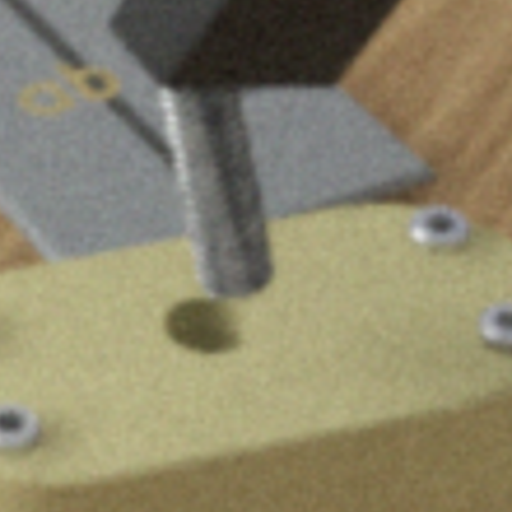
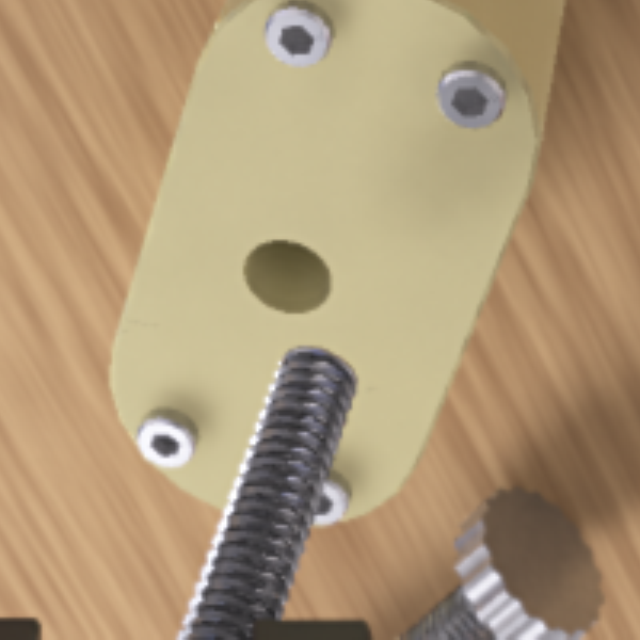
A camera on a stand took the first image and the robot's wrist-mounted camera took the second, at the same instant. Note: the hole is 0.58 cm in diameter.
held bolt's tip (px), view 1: (237,277)
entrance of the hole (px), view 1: (207,324)
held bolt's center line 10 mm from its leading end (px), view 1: (213,157)
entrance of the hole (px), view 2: (287,277)
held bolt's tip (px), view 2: (320,370)
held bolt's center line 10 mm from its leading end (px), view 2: (270,515)
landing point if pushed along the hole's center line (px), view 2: (342,295)
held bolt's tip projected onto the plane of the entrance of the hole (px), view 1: (230,358)
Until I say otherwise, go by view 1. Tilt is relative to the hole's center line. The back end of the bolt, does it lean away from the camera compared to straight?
No
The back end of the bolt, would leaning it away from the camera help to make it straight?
Yes
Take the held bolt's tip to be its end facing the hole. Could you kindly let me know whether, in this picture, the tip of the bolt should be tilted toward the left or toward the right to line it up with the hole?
The tip should be tilted toward the left.
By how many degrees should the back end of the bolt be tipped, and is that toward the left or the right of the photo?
12°, toward the right.
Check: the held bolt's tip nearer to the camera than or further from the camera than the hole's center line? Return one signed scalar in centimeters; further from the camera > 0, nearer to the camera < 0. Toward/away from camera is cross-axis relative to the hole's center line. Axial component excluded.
-0.33
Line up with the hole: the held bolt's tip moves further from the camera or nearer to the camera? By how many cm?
0.33 cm further
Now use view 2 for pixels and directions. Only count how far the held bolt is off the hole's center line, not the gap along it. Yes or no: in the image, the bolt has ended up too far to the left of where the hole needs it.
No
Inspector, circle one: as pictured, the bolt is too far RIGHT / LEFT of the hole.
Right
